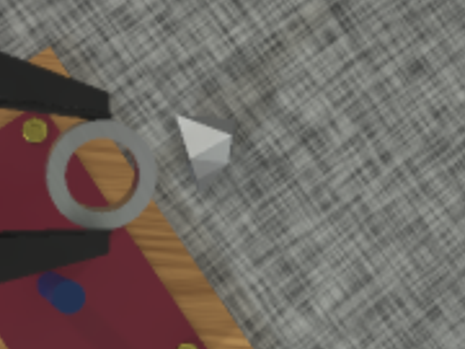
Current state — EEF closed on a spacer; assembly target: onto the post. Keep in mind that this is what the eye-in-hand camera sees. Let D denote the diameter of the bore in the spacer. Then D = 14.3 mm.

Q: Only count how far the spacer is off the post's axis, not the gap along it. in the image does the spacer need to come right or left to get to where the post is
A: left
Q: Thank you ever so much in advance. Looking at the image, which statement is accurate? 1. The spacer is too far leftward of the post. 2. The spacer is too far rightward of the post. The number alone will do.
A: 2
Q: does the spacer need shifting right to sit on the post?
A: no
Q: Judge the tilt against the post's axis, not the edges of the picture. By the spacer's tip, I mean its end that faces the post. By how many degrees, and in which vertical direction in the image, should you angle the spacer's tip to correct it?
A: 11° down
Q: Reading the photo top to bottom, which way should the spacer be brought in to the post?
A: Toward the bottom
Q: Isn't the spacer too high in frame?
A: Yes
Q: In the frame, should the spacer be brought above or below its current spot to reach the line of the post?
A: Below
